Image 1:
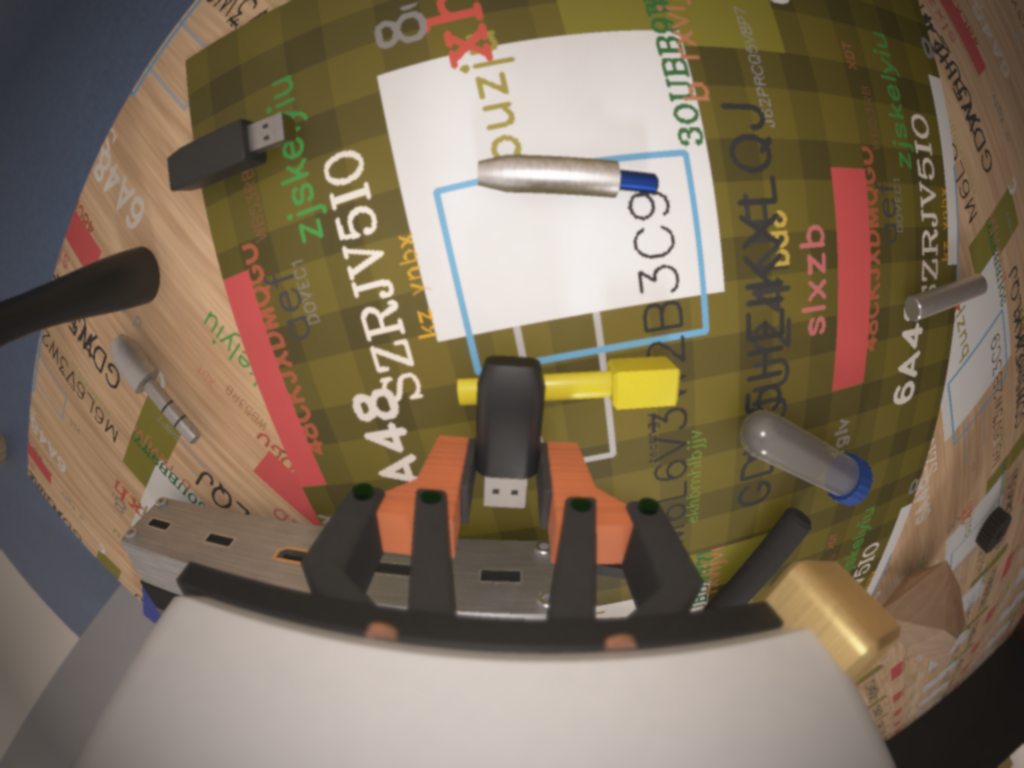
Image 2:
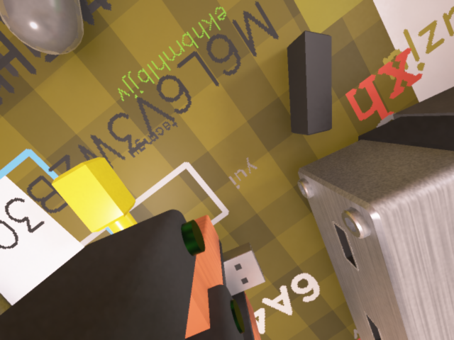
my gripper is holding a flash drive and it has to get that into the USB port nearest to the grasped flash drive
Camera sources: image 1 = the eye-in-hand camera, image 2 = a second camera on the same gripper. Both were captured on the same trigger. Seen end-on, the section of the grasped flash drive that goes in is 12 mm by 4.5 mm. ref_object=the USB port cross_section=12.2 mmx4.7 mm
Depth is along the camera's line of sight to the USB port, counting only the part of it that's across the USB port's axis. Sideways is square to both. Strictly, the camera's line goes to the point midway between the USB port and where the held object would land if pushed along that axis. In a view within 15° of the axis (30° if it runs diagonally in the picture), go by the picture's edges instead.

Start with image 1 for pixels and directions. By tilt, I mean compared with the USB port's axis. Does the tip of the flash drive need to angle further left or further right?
Further right

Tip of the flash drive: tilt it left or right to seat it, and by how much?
Right by 2.0°

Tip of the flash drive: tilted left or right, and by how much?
Left by 2.0°

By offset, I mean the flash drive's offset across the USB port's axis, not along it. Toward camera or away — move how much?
7.6 mm toward the camera.

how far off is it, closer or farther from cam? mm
farther, 7.6 mm

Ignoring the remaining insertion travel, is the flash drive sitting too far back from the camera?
Yes.

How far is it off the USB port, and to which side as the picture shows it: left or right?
0.9 mm to the right
